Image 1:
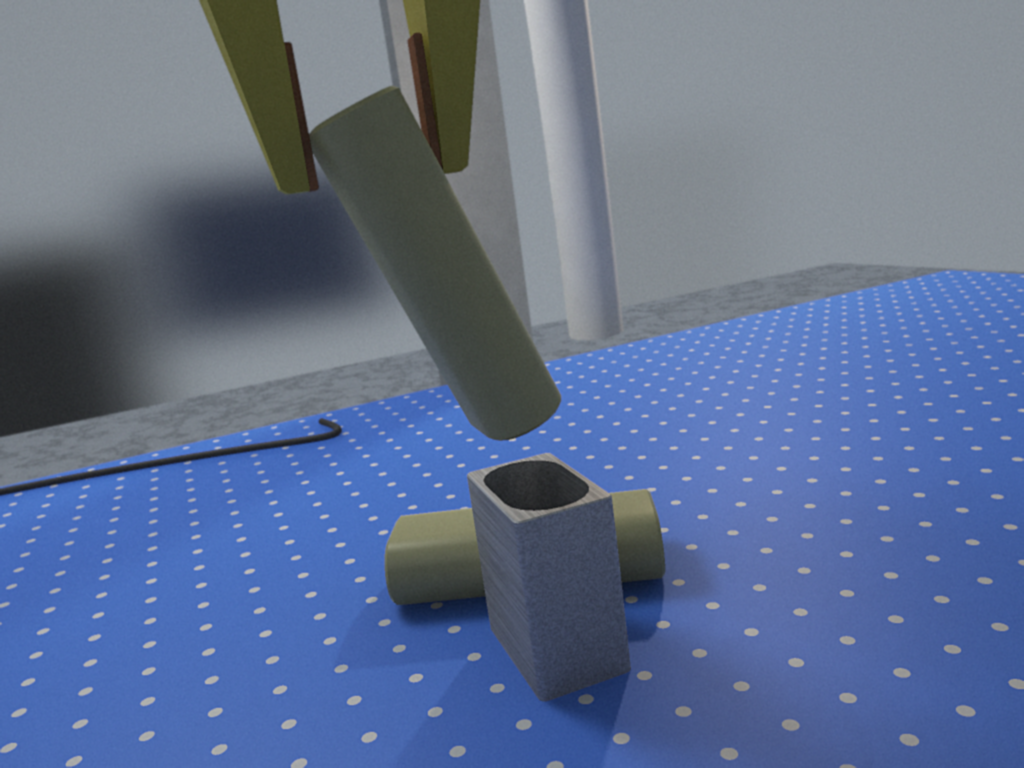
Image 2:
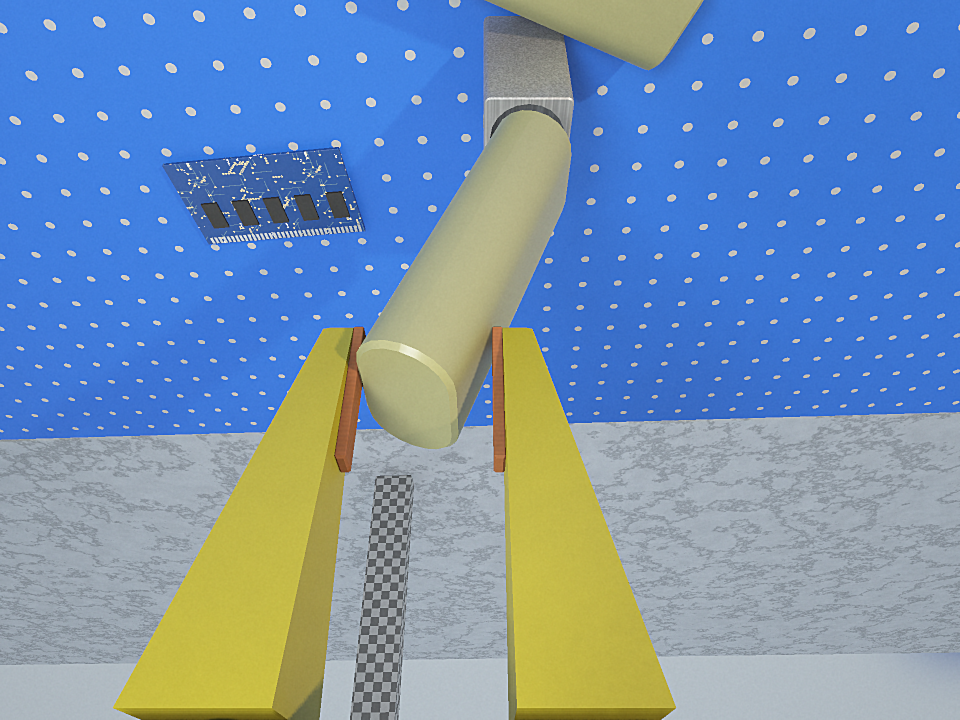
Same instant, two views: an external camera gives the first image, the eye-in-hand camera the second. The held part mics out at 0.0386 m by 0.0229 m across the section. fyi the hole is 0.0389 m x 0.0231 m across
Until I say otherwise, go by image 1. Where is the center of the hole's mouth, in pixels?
(534, 483)
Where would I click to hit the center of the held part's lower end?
(515, 412)
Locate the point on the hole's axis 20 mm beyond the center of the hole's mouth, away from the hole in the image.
(524, 413)
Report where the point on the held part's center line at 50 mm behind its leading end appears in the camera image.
(427, 253)
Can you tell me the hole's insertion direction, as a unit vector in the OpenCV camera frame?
[0.13, 0.96, 0.24]
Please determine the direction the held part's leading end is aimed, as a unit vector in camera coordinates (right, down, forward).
[0.45, 0.83, 0.33]
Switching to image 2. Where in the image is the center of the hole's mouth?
(525, 159)
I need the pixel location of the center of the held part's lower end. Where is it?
(531, 168)
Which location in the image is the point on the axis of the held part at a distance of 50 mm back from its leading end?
(470, 282)
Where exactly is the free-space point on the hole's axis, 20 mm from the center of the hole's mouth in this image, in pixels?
(528, 199)
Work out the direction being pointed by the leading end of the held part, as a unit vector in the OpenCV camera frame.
[0.35, -0.74, 0.57]
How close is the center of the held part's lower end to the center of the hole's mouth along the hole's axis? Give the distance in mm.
18.0 mm
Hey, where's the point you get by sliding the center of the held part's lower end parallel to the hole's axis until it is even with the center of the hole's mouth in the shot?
(529, 132)
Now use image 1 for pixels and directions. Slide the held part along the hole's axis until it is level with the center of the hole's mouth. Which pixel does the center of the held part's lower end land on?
(523, 472)
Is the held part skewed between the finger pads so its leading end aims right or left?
Right
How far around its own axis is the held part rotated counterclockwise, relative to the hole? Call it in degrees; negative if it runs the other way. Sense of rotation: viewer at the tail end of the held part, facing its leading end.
0
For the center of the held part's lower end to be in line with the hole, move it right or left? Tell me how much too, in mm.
Right, 2.5 mm
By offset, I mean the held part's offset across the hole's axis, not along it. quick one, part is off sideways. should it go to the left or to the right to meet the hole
to the right
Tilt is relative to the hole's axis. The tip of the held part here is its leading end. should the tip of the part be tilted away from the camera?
no
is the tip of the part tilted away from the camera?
yes
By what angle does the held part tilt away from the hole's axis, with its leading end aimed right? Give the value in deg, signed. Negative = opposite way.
20
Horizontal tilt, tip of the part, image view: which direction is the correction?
Left
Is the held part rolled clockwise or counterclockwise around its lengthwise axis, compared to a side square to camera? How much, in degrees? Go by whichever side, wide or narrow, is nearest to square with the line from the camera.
Counterclockwise, 11°
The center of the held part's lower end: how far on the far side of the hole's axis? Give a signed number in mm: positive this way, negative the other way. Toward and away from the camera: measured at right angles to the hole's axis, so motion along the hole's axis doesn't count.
9.4
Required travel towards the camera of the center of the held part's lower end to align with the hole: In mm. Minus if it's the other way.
9.4
